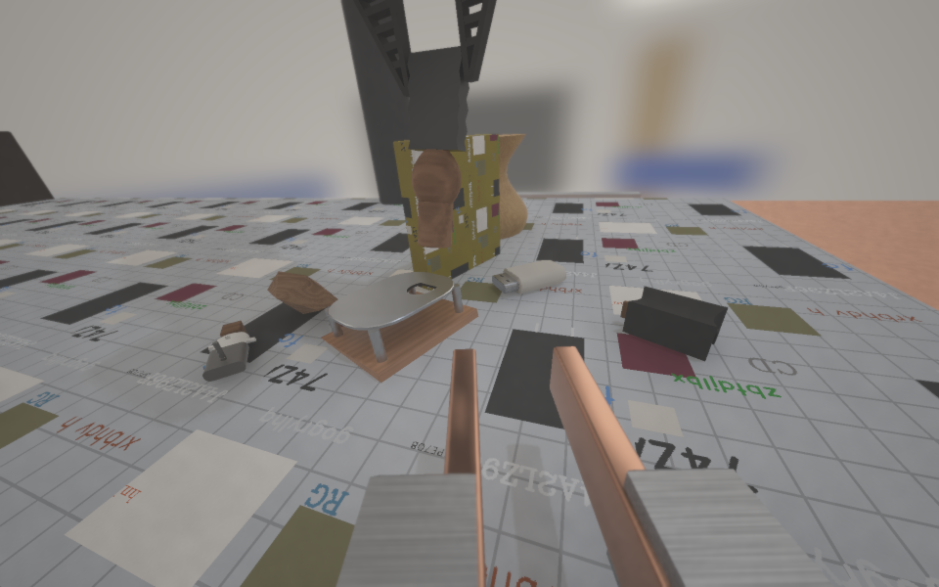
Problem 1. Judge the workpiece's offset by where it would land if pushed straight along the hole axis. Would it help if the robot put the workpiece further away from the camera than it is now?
Yes
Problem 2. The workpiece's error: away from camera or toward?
Toward the camera.
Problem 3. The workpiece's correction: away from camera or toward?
Away from the camera.
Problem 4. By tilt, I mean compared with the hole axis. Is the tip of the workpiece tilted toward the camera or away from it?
toward
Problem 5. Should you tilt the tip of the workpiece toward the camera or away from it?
away
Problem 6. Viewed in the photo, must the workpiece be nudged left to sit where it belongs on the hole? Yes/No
Yes
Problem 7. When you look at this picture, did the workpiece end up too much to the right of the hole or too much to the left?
right
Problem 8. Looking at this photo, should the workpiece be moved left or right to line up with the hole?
It should be moved left.
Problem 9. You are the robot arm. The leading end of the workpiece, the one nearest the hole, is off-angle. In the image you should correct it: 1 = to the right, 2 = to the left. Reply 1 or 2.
1
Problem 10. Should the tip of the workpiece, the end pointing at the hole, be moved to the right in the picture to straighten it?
Yes
